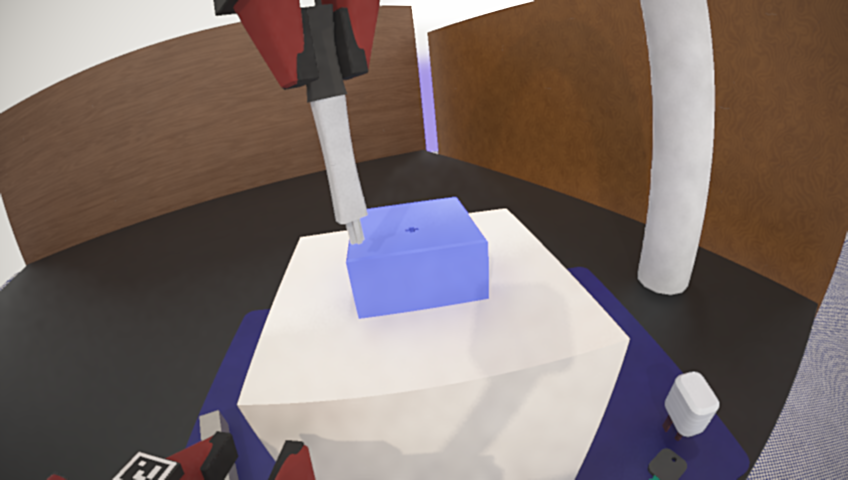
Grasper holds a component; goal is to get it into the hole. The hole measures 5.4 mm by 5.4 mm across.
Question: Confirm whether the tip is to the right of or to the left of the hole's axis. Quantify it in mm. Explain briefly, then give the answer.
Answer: Tip at [357, 241], hole at [411, 229]
Gap along the axis ≈ 9.6 mm
Pushed straight in, it lands at [362, 266]
Its miss has a component of 54.2 px left
Scale that way ≈ 2.58 px/mm
Offset = 54.2 / 2.58 = 21.0 mm
Answer: left, 21.0 mm

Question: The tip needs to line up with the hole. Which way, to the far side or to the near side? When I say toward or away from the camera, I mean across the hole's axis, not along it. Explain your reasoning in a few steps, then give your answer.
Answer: Tip at [357, 241], hole at [411, 229]
Gap along the axis ≈ 9.6 mm
Pushed straight in, it lands at [362, 266]
Its miss has a component of 28.6 px to the near side
Scale that way ≈ 1.1 px/mm
Offset = 28.6 / 1.1 = 26.0 mm
Answer: far side

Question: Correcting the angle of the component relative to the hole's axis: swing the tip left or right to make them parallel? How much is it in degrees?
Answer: left, 2 degrees
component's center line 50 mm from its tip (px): [326, 94]
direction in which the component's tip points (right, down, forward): [0.13, 0.89, 0.44]
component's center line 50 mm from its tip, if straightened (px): [333, 93]
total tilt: 2 degrees
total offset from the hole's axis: 33.4 mm
